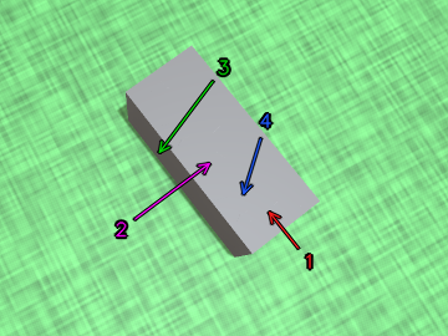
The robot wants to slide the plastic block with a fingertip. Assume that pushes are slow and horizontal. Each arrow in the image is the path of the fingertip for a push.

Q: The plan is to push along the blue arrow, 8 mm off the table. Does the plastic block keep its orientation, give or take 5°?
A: No
